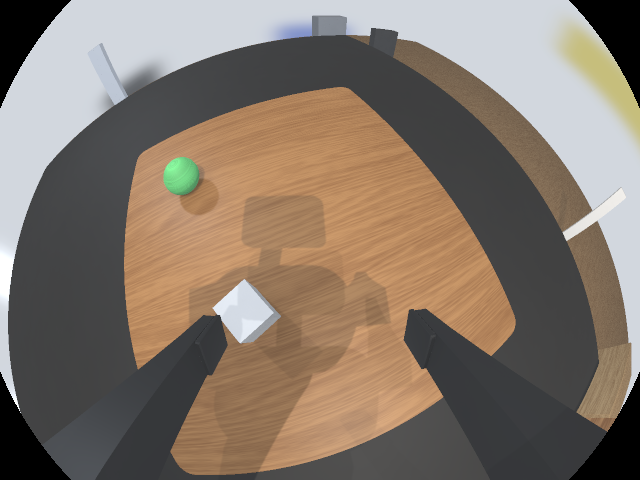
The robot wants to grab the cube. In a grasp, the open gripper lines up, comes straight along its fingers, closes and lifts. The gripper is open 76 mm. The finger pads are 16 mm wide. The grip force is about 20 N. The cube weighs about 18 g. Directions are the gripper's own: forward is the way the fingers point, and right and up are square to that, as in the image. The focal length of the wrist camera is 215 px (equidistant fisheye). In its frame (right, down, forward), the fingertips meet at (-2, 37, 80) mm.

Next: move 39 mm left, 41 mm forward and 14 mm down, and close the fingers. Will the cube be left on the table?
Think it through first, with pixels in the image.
Open fingertips: (197, 308) and (312, 312)
Their height above the table: 19 mm
Way in: clear.
The fingers overlap it by 16 mm from their tips.
Width at the pads: 38 mm
Once gripped, the pads press on it head-on.
Weight: about 18 g
Center of mass: (248, 313)
The pads can hold that.
Answer: No

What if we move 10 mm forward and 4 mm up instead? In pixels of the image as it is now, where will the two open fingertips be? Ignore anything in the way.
(230, 312) and (398, 307)

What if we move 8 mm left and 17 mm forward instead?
(222, 310) and (377, 307)

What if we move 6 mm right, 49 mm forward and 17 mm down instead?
(265, 311) and (383, 306)
